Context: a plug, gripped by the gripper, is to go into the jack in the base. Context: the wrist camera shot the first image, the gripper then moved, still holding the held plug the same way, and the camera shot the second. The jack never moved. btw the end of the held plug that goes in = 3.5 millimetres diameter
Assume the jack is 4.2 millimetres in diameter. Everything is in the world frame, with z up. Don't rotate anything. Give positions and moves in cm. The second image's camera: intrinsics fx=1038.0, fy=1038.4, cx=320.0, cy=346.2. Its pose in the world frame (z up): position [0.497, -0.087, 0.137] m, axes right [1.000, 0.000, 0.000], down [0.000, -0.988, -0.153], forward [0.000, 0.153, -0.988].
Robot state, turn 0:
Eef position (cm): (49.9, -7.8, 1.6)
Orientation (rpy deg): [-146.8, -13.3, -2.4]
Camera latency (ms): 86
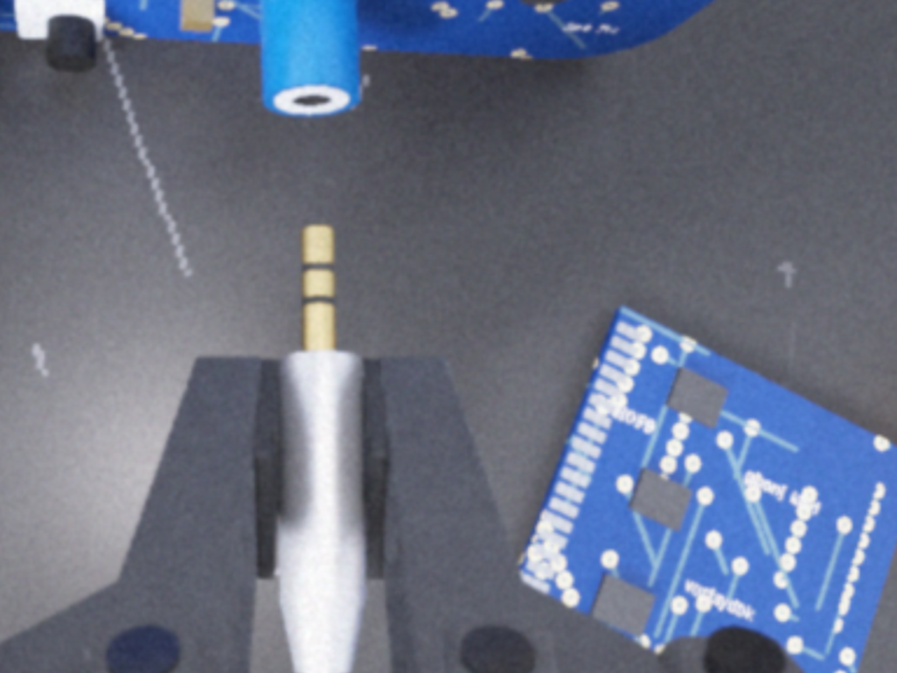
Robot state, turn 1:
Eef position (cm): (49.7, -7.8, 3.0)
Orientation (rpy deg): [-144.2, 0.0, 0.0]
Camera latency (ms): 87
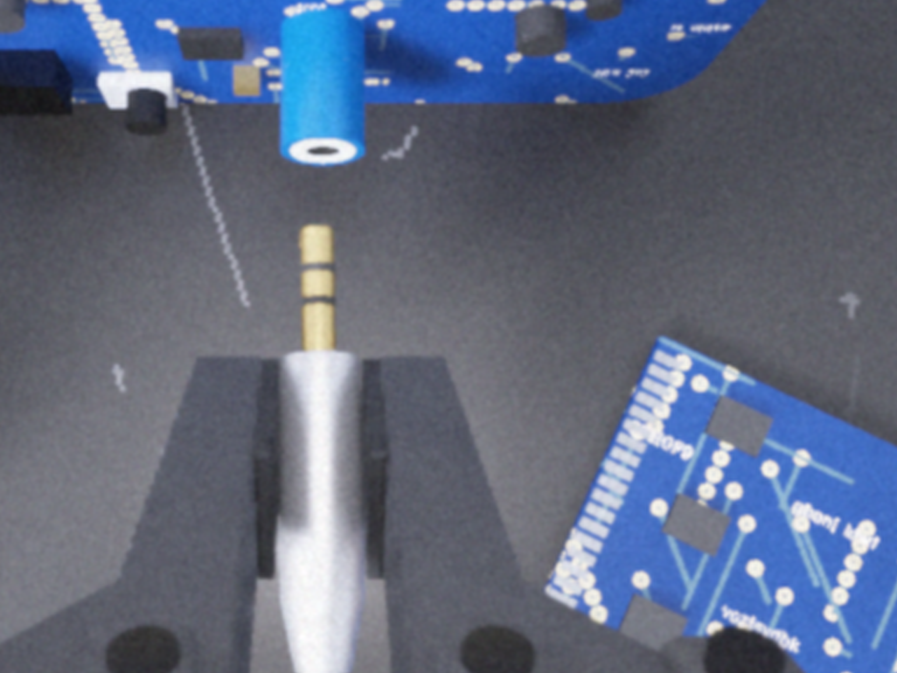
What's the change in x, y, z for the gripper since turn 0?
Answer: (-0.2, 0.0, 1.4)
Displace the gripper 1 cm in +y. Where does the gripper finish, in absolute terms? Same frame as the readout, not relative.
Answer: (49.7, -6.8, 3.0)
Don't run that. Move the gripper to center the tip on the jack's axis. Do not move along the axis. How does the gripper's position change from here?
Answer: (0.1, 0.0, -0.9)
